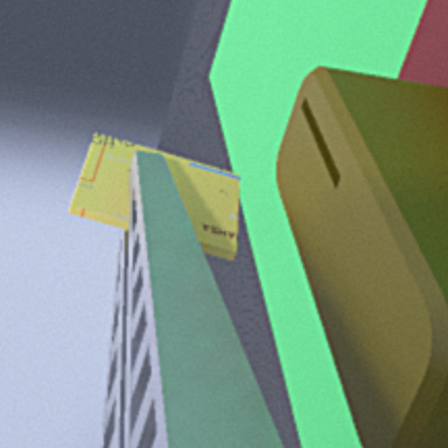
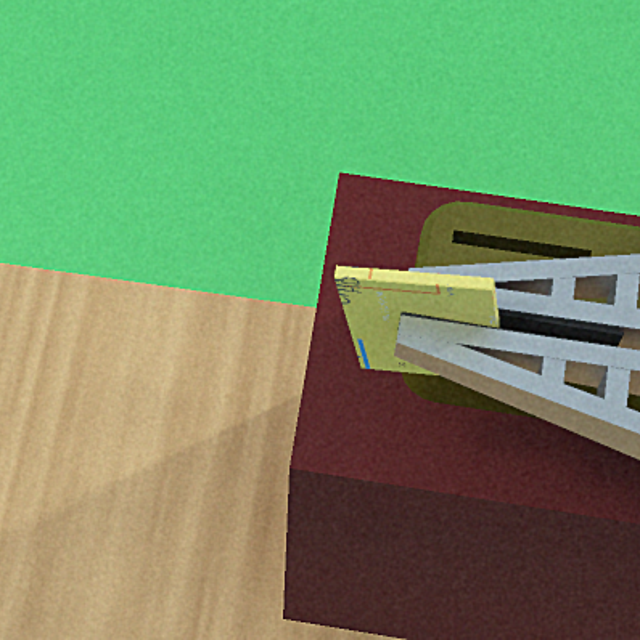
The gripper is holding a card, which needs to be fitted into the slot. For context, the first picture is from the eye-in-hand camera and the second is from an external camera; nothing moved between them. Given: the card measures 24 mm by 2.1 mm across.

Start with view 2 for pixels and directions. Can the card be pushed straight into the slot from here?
No. Swing the card's back end 11° right, pivoting on its leading end. Shift the card 8.8 mm right and 29.5 mm away from the camera. Then guide it straight in.
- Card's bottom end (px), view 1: (237, 215)
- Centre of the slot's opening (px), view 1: (319, 139)
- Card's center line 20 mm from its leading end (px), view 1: (140, 187)
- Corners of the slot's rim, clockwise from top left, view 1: (304, 95), (340, 177), (336, 190), (300, 107)
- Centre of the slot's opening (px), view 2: (521, 246)
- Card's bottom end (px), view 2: (433, 369)
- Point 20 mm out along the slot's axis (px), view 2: (538, 192)
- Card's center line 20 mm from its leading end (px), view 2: (421, 314)
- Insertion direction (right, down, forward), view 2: [0.01, 0.44, 0.90]
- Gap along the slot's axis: 5.1 mm
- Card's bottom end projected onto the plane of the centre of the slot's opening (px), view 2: (430, 380)
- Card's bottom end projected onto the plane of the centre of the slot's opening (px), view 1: (261, 218)
